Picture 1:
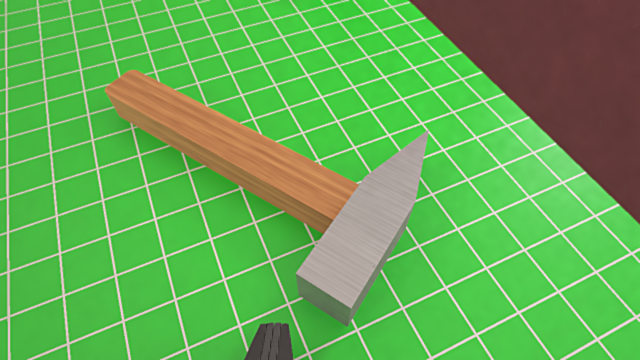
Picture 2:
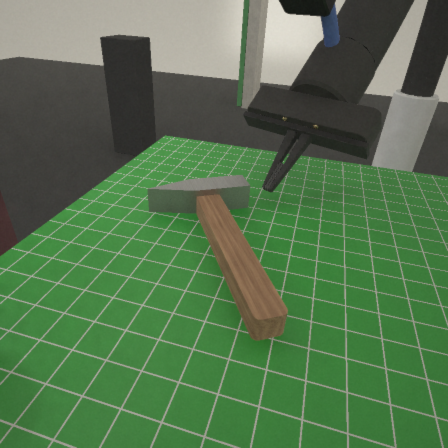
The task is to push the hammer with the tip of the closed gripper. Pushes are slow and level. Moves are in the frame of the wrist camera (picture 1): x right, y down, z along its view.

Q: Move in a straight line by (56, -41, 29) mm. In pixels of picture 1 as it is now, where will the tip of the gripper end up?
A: (411, 209)

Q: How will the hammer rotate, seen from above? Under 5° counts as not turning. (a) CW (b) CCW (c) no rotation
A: b

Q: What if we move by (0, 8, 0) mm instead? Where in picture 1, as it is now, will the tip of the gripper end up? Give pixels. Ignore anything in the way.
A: (274, 352)

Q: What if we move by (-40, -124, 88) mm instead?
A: (222, 60)
